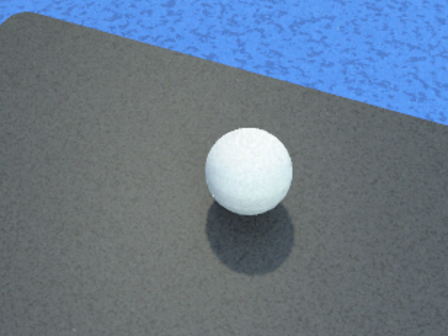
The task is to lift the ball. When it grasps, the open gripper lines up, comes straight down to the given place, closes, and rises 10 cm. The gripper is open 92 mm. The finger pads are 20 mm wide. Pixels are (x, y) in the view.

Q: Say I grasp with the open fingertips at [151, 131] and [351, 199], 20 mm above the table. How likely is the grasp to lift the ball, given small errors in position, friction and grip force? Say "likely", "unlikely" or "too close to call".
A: likely
